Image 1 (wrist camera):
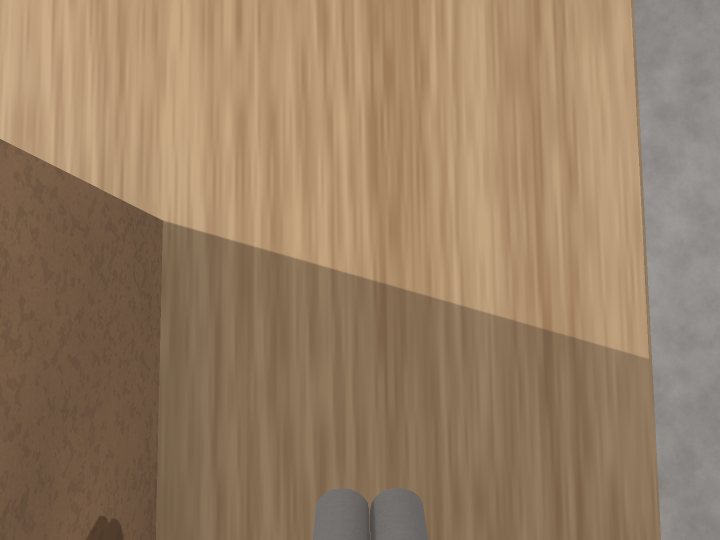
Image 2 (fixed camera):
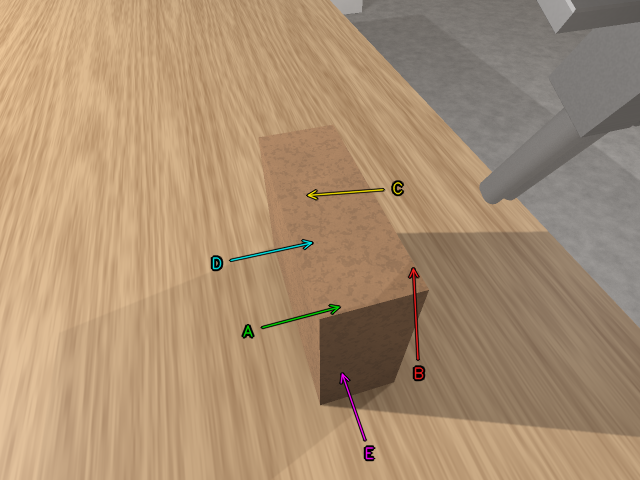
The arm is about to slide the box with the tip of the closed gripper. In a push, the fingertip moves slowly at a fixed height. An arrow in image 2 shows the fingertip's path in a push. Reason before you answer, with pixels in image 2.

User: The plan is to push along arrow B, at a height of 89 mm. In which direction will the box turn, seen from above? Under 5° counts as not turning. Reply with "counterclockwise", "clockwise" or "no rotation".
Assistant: Center of mass: (326, 261)
Path: (418, 359) to (413, 269)
Looking along the push, its line passes 41 mm right of the center of mass.
Pushing on the right turns it counterclockwise.
Answer: counterclockwise
